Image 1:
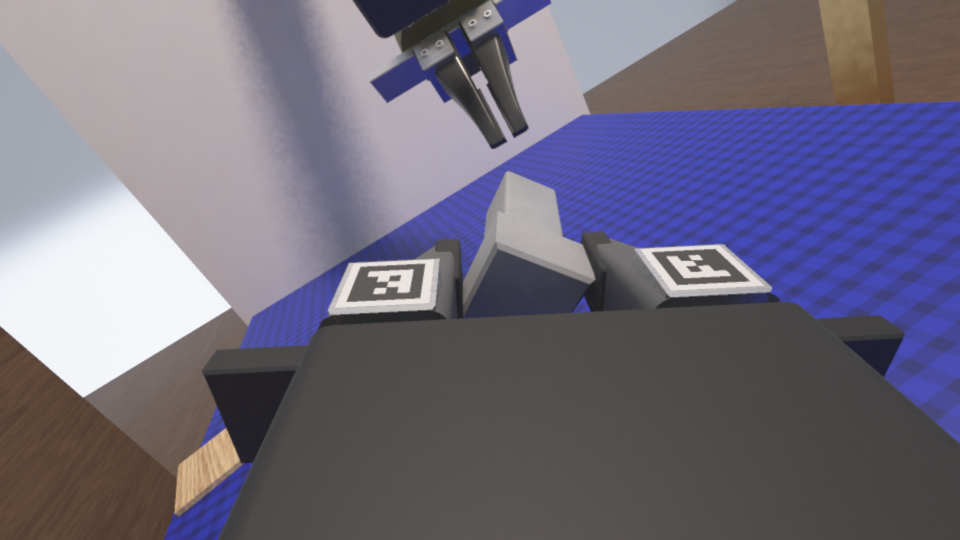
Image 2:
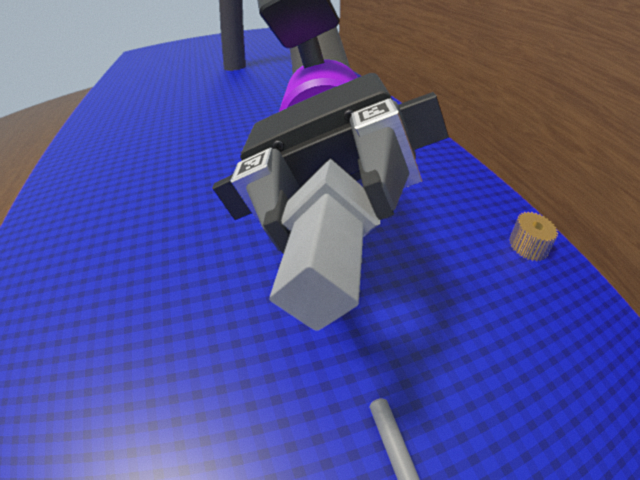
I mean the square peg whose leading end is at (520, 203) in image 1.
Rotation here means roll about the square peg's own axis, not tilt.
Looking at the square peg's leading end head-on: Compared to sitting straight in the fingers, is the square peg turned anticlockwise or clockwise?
Anticlockwise
